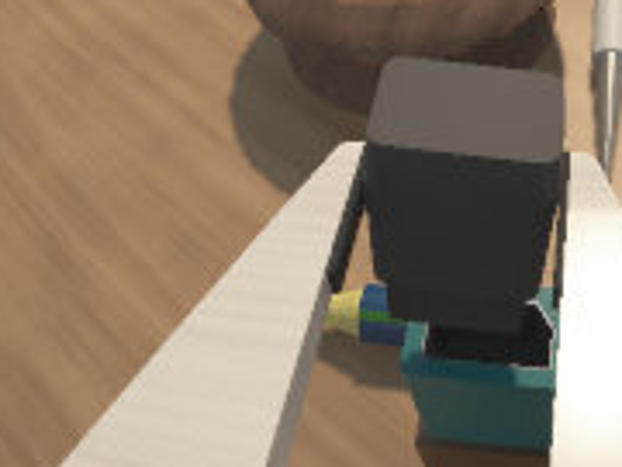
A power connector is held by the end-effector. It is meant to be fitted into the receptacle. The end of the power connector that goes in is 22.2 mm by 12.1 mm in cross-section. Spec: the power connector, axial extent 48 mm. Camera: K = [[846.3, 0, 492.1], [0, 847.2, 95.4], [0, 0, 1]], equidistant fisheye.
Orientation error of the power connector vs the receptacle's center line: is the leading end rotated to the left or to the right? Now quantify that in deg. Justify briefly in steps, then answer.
Leading end at (458, 297)
30 mm back along its center line: (464, 191)
If it were straight, that would be at (438, 197)
The difference has a component of 26.5 px to the right
At about 7.0 px/mm, that's 26.5 / 7.0 = 3.8 mm
Its top leans asin(3.8 / 30) = 7° that way, so its leading end points to the left
Final answer: 7° left

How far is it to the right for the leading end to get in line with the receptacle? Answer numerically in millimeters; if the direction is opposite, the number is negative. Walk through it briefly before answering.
Leading end at (458, 297), receptacle at (489, 331)
Gap along the axis ≈ 11.4 mm
Pushed straight in, it lands at (464, 326)
Its miss has a component of 23.6 px to the left
Scale that way ≈ 5.49 px/mm
Offset = 23.6 / 5.49 = 4.3 mm
Final answer: 4.3

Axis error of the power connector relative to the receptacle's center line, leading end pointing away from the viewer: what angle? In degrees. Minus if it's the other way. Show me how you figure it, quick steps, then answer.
If it were straight, the power connector would be seen about 29° from end-on
It's seen about 30° from end-on
Its top leans 30 - 29 = 1° away from the viewer, so its leading end points toward the viewer
Final answer: -1
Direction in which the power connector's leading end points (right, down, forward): [-0.06, 0.69, 0.72]
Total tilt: 7°
